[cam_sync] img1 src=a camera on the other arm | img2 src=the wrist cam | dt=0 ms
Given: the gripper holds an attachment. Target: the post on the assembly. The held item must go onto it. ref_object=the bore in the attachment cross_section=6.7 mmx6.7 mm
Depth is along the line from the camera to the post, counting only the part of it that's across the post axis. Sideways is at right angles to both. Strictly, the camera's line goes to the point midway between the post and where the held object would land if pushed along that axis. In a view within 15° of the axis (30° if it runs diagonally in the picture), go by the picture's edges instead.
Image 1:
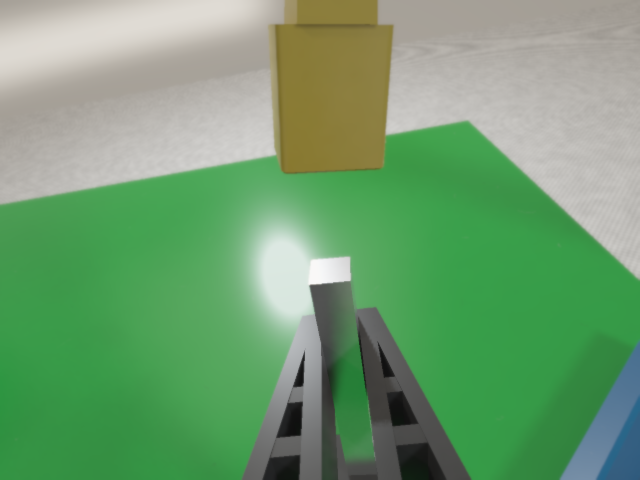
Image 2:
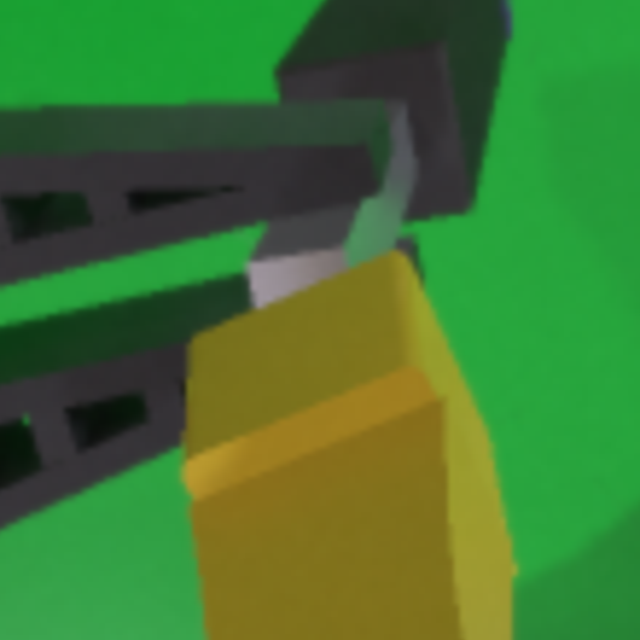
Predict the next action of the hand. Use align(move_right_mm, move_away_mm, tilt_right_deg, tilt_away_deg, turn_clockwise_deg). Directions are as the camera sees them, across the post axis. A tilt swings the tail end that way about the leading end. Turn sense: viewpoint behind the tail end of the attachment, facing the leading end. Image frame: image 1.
align(-1.8, -3.4, -9, -5, 13)
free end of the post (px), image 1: [329, 270]
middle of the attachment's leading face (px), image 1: [325, 158]
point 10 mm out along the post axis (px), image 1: [320, 212]
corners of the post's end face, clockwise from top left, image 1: [311, 260], [349, 256], [350, 280], [308, 284]
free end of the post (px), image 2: [304, 304]
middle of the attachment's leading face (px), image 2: [341, 392]
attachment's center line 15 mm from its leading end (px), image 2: [350, 511]
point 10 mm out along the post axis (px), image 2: [286, 347]
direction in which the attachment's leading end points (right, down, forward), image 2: [-0.04, -0.53, 0.85]
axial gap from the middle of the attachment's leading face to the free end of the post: 16.5 mm
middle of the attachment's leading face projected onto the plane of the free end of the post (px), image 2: [365, 317]
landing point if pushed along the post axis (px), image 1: [339, 255]

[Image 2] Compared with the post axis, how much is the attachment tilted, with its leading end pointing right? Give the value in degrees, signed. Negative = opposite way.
-9

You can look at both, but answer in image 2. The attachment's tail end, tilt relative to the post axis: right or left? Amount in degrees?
9° right
